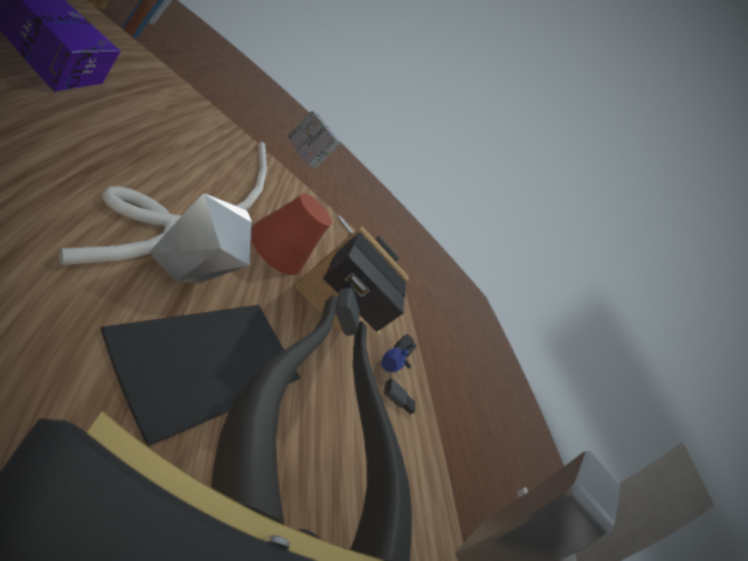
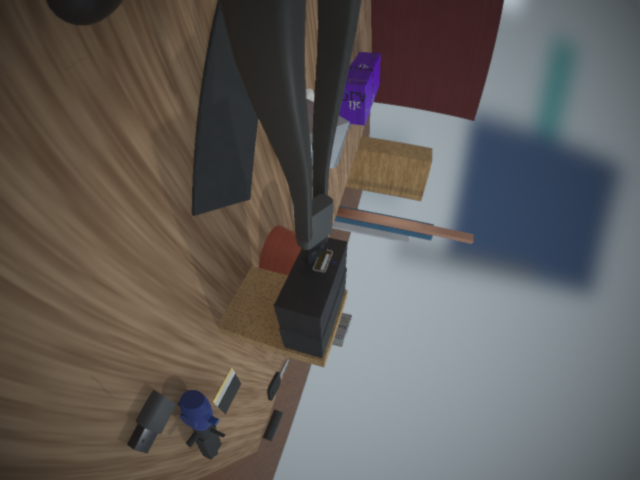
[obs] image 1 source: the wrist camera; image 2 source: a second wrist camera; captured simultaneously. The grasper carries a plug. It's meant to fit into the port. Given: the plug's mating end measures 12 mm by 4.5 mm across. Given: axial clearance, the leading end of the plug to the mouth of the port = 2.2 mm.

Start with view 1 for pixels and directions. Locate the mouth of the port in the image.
(357, 285)

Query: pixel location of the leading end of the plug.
(350, 291)

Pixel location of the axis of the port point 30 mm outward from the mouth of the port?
(347, 314)

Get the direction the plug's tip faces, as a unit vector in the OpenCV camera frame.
[0.00, -0.43, 0.90]

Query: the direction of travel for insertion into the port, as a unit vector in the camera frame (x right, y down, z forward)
[0.09, -0.42, 0.90]

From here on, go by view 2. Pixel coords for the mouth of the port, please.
(323, 260)

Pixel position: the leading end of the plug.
(314, 254)

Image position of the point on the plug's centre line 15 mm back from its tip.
(314, 232)

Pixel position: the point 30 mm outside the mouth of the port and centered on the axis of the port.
(322, 207)

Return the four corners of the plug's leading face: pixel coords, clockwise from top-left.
(301, 259), (320, 244), (327, 250), (308, 265)

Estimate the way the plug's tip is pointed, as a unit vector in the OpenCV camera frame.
[-0.02, 0.65, 0.76]

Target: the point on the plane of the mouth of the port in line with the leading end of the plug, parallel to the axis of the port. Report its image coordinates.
(314, 258)

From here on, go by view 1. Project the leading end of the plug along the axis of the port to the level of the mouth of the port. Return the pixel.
(351, 289)

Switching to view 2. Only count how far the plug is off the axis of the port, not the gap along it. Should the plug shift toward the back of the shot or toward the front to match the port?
Toward the front

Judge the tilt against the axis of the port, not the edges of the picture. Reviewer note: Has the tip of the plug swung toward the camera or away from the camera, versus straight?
The tip has swung 5° away from the camera.

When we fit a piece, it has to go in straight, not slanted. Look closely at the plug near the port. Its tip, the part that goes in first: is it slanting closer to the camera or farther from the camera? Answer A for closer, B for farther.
B

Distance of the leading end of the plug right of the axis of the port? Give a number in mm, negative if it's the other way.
-3.8

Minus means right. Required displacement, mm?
-3.8 mm

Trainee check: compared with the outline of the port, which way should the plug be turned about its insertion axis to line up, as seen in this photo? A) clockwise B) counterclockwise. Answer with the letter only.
B

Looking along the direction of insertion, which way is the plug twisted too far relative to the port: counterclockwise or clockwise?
clockwise

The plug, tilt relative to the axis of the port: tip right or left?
Left

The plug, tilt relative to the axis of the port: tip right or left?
Left

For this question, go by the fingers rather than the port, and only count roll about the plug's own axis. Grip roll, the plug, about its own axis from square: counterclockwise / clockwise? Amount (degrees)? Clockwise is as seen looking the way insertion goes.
27° clockwise

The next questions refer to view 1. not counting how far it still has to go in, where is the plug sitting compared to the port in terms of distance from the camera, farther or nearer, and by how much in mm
farther, 3.4 mm

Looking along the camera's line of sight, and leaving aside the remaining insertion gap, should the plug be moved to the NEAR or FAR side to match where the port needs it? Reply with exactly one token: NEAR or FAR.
NEAR

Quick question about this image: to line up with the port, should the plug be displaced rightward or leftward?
It should be displaced rightward.

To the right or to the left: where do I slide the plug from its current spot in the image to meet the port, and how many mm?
To the right, 2.1 mm
